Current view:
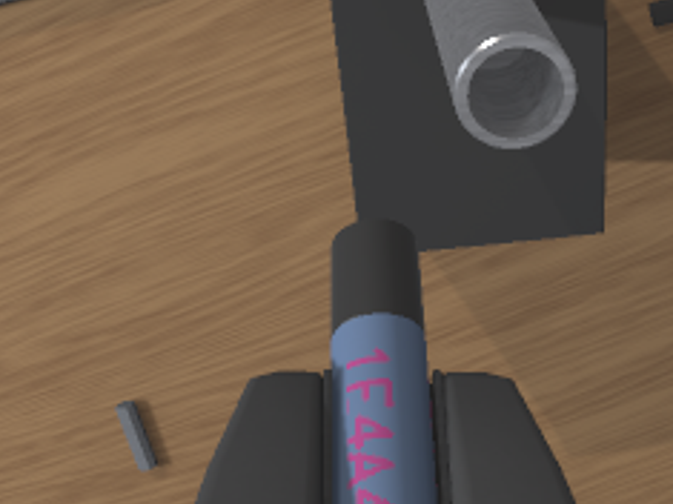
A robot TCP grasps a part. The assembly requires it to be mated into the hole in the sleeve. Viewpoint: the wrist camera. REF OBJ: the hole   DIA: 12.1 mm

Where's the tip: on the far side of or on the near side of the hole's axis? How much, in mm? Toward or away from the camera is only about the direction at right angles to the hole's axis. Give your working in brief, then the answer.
Tip at [374, 245], hole at [516, 93]
Gap along the axis ≈ 8.6 mm
Pushed straight in, it lands at [372, 210]
Its miss has a component of 83.3 px to the far side
Scale that way ≈ 7.17 px/mm
Offset = 83.3 / 7.17 = 11.6 mm
Final answer: far side, 11.6 mm
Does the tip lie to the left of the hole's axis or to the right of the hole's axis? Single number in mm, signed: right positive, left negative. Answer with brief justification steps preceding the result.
Tip at [374, 245], hole at [516, 93]
Gap along the axis ≈ 8.6 mm
Pushed straight in, it lands at [372, 210]
Its miss has a component of 166.1 px left
Scale that way ≈ 8.02 px/mm
Offset = 166.1 / 8.02 = 20.7 mm
Final answer: -20.7
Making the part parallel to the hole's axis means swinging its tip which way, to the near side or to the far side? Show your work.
Tip at [374, 245]
30 mm back along its center line: [383, 467]
If it were straight, that would be at [384, 411]
The difference has a component of 63.7 px to the far side
At about 7.44 px/mm, that's 63.7 / 7.44 = 8.6 mm
Its rear end leans asin(8.6 / 30) = 17° that way, so its tip points to the near side
Final answer: far side
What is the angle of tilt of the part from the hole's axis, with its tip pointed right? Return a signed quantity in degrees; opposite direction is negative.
4
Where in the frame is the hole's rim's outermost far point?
[524, 137]
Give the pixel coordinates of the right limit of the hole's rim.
[563, 83]
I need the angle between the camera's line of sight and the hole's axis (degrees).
25°
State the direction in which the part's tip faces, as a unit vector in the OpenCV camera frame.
[0.02, -0.72, 0.70]
